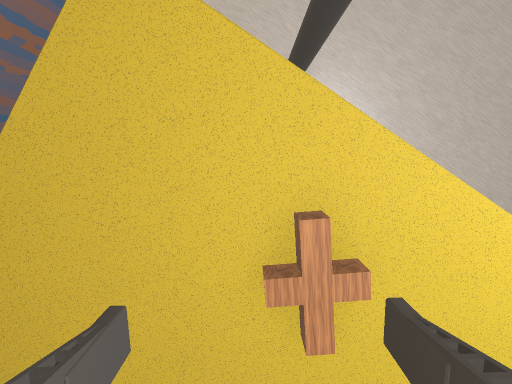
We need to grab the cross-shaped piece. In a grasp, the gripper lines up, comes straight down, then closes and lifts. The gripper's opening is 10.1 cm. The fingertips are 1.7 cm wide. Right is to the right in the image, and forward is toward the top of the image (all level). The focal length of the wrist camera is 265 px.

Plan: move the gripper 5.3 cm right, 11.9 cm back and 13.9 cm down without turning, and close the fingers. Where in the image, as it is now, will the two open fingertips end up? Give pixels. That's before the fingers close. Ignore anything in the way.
(256, 345) and (359, 342)

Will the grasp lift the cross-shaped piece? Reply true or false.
true
